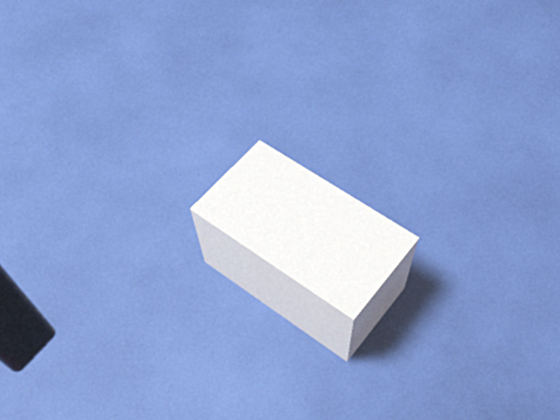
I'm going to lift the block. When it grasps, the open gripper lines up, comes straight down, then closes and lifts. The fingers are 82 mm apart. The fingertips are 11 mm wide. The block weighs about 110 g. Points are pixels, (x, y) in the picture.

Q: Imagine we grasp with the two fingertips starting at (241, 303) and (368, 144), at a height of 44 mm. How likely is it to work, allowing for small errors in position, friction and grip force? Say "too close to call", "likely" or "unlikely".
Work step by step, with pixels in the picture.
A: Way in: clear.
Between the pads: nothing. They close 4 mm short of it.
Answer: unlikely
